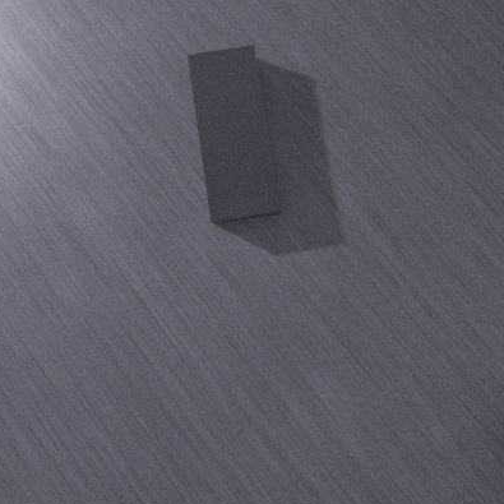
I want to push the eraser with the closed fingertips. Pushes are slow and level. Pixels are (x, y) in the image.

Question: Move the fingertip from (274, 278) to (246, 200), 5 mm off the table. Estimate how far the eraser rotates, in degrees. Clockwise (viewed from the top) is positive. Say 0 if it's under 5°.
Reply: 0
